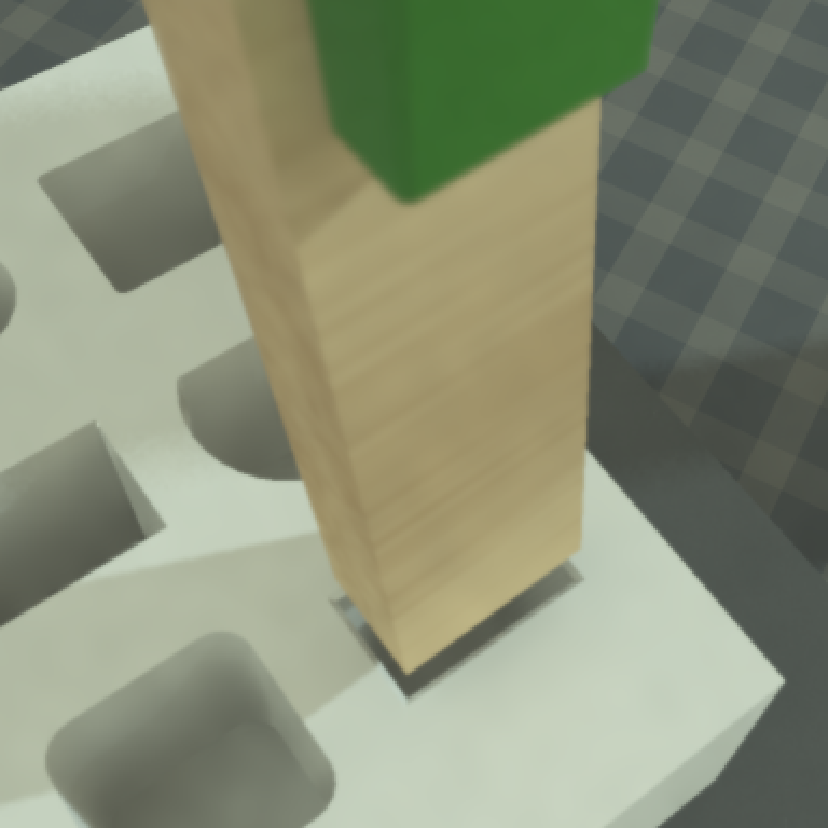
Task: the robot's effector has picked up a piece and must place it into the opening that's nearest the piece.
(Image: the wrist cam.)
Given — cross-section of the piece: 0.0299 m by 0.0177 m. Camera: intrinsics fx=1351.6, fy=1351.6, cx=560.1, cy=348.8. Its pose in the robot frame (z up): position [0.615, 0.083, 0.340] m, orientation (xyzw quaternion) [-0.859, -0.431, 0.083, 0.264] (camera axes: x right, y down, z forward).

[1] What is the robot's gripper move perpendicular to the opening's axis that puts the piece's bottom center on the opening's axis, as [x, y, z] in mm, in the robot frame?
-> [0.0, -0.1, 0.0]
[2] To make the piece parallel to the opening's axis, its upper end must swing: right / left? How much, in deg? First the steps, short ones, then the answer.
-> Bottom at [458, 563]
50 mm back along its center line: [432, 375]
If it were straight, that would be at [468, 384]
The difference has a component of 36.5 px left
At about 9.16 px/mm, that's 36.5 / 9.16 = 4.0 mm
Its upper end leans asin(4.0 / 50) = 5° that way, so its bottom points right
So: Right, 5°
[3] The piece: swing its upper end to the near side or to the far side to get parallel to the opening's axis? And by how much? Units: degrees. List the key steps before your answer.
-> Bottom at [458, 563]
50 mm back along its center line: [432, 375]
If it were straight, that would be at [468, 384]
The difference has a component of 7.9 px to the far side
At about 7.88 px/mm, that's 7.9 / 7.88 = 1.0 mm
Its upper end leans asin(1.0 / 50) = 1° that way, so its bottom points to the near side
So: Near side, 1°
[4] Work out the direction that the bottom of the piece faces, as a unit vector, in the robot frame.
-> [0.07, 0.05, -1.00]
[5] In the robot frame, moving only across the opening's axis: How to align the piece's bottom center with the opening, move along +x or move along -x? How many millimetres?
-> 0.0 mm
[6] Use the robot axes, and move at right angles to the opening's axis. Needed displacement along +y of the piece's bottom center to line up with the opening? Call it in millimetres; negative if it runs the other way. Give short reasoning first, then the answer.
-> Move right ≈ -0.1 mm, along [0.62, 0.78, 0.00]
Move to the far side ≈ 0.0 mm, along [-0.78, 0.62, 0.00]
y: -0.1 × 0.78 + 0.0 × 0.62 = -0.1 mm
So: -0.1
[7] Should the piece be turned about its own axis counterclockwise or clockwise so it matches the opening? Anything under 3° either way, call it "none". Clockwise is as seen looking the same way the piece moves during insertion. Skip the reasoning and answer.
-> none
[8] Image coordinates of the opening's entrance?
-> [457, 588]
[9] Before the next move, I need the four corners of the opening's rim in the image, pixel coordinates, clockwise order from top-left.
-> [335, 598], [502, 488], [575, 577], [406, 697]
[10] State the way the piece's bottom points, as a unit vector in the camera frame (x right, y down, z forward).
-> [-0.01, 0.55, 0.84]
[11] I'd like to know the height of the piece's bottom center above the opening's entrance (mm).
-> 9.1 mm
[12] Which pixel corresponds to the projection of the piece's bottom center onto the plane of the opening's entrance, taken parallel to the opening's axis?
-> [457, 587]
